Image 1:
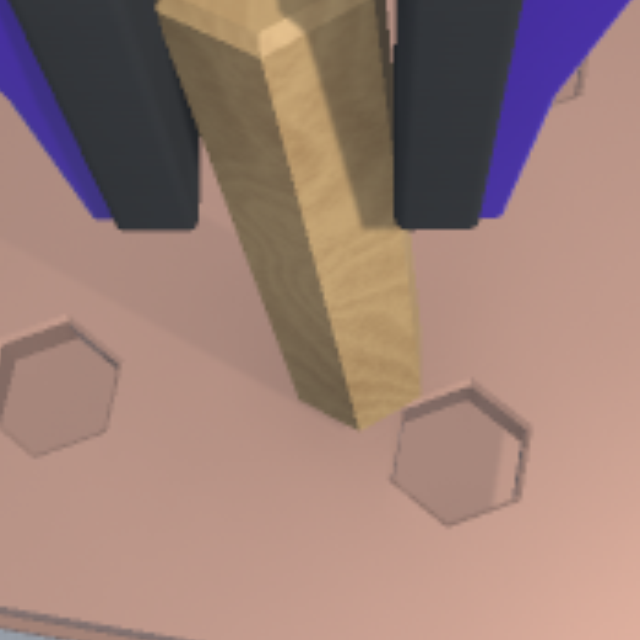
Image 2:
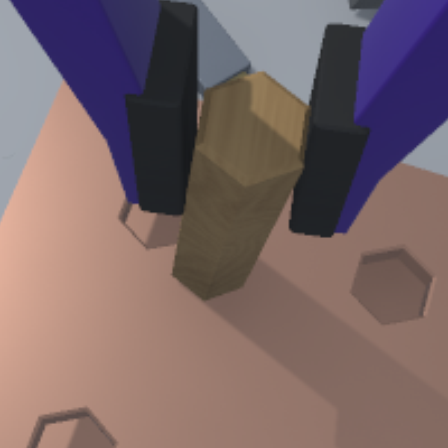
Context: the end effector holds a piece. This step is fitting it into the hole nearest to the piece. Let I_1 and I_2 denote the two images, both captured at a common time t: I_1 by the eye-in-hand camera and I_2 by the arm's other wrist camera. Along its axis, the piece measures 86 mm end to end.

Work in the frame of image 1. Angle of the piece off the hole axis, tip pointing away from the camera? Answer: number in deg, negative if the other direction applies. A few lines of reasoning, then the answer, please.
If it were straight, the piece would be seen about 19° from end-on
It's seen about 24° from end-on
Its top leans 24 - 19 = 5° farther from the camera, so its tip points closer to the camera
So: -5

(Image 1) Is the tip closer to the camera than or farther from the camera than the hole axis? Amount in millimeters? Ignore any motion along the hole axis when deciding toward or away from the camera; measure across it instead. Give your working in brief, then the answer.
Image 1: tip at (360, 368), hole at (459, 452)
Image 2: tip at (210, 262), hole at (161, 210)
Let g be the gap along the axis, d the offset away from image 1's camera, and s the offset to the right in image 1
s ≈ -14.7 mm
In image 1 it looks 9.0 mm out along the axis: 0.26 g + 0.95 d + 0.15 s = 9.0
In image 2 it looks -13.4 mm out along the axis: 0.39 g - 0.89 d + 0.24 s = -13.4
Solving: g = 1.0 mm, d = 11.5 mm
So: Farther, 11.5 mm

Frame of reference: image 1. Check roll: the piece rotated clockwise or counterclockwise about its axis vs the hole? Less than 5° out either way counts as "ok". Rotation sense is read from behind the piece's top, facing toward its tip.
Counterclockwise

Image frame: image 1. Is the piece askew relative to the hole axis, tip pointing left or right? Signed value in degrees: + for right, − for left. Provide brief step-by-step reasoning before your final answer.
Tip at (360, 368)
50 mm back along its center line: (318, 183)
If it were straight, that would be at (349, 215)
The difference has a component of 33.3 px left
At about 9.38 px/mm, that's 33.3 / 9.38 = 3.6 mm
Its top leans asin(3.6 / 50) = 4° that way, so its tip points right
So: 4
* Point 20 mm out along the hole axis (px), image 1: (467, 411)
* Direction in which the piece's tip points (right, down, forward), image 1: [0.11, 0.28, 0.95]
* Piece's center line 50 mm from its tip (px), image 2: (231, 197)
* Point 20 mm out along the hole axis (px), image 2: (159, 176)
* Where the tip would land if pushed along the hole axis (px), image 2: (209, 264)
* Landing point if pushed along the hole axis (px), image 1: (361, 370)

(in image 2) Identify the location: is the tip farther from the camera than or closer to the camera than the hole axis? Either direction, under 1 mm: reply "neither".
Closer

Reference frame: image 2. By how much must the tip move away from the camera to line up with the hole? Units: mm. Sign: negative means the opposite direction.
14.2
